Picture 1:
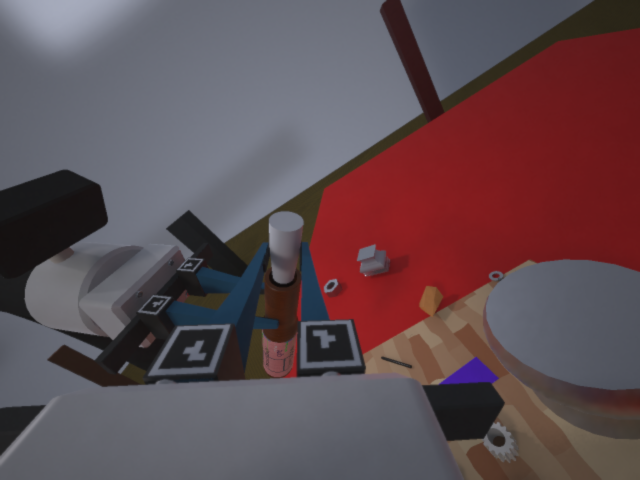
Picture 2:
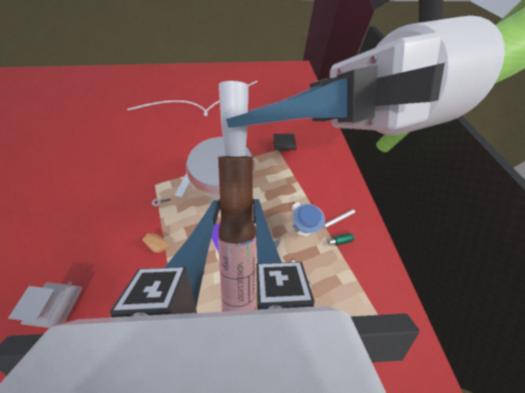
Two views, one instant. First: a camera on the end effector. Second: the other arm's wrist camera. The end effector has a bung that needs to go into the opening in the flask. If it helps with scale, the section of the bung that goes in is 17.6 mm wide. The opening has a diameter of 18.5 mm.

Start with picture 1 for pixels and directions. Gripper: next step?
It's lined up and straight, so slide it straight in.
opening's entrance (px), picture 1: (283, 276)
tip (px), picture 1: (283, 275)
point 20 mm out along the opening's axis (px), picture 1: (284, 254)
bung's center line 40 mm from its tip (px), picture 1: (286, 226)
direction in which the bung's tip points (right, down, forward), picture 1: [-0.13, 0.76, 0.63]
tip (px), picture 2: (235, 155)
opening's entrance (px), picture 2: (235, 156)
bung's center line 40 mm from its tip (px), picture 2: (233, 92)
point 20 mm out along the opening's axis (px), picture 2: (234, 126)
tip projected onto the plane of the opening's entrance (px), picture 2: (235, 156)
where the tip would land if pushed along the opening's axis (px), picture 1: (283, 276)
